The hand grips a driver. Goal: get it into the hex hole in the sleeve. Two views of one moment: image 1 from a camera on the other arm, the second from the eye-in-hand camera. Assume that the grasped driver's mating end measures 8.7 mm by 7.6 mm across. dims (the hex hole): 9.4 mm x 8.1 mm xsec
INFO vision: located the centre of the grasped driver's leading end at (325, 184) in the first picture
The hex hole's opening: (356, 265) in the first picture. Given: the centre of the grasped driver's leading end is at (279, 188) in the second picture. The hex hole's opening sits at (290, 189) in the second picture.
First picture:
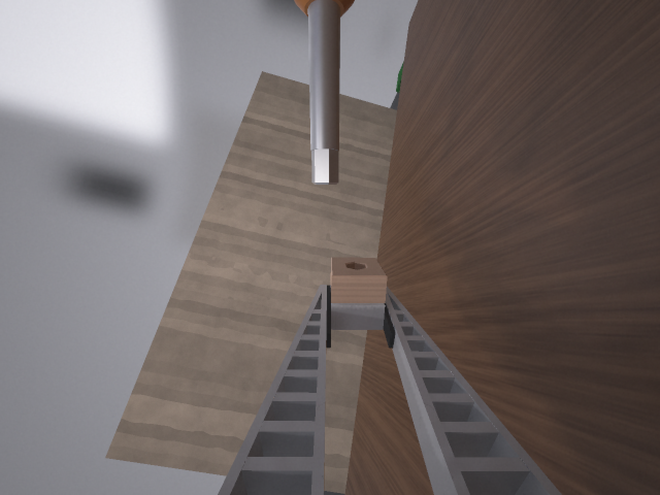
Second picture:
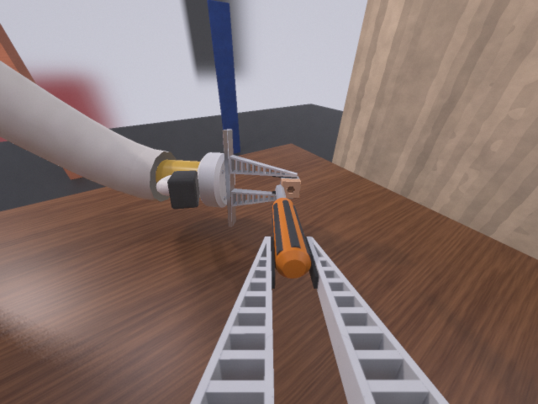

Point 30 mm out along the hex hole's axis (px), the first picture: (359, 192)
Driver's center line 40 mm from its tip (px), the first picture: (324, 33)
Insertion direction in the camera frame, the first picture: [-0.01, 0.96, 0.27]
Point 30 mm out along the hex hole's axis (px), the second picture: (293, 199)
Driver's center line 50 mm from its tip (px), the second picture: (283, 208)
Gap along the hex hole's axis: 33.1 mm
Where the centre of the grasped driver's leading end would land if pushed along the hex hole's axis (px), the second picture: (277, 179)
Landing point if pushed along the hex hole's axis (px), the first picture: (324, 280)
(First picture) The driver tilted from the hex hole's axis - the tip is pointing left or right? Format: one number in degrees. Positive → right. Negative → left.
1
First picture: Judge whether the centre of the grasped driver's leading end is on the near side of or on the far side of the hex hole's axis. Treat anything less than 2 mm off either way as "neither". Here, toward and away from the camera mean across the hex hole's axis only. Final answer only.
Near side
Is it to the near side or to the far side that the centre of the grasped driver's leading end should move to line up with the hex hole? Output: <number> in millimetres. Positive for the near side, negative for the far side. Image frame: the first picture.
-16.8
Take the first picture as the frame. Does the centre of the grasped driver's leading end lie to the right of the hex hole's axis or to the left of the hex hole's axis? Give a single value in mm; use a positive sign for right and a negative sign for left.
-11.9
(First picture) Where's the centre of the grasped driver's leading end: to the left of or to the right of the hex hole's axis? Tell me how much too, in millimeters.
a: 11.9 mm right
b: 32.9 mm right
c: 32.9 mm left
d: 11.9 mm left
d
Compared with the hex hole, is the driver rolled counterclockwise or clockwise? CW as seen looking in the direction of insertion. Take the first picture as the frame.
Counterclockwise
